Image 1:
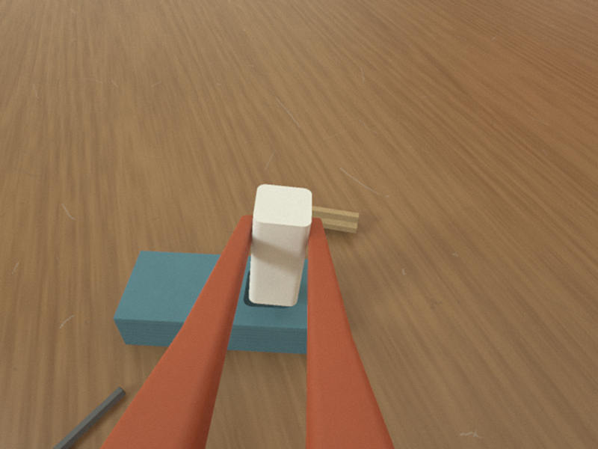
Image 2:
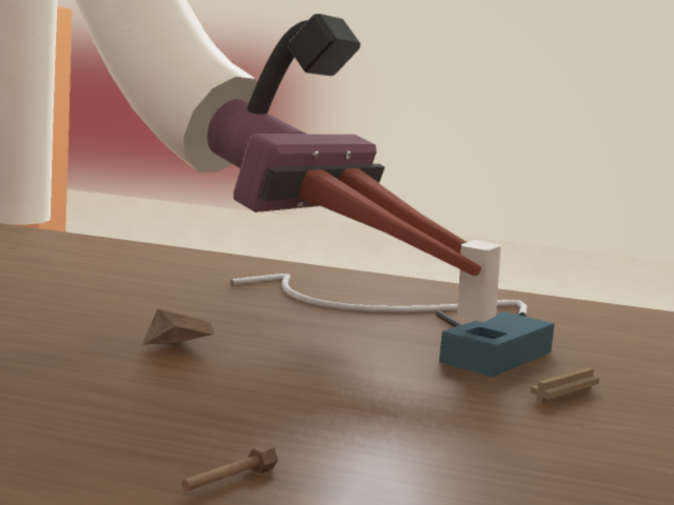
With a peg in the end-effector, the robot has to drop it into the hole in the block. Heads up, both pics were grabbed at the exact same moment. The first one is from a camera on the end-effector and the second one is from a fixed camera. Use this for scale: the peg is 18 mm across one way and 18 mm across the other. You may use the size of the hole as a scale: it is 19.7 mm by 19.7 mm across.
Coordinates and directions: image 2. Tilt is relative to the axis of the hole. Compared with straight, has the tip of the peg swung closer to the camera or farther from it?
farther

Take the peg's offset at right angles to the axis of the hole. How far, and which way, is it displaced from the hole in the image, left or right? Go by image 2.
6.6 mm left

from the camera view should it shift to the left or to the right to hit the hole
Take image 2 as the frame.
to the right

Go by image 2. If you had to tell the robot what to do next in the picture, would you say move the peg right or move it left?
I'd say move it right.

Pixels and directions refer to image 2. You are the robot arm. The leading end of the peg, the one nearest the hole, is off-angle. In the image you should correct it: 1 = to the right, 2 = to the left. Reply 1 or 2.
2

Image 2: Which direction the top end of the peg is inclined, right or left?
It is inclined to the left.

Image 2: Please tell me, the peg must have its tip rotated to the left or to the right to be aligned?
To the left.
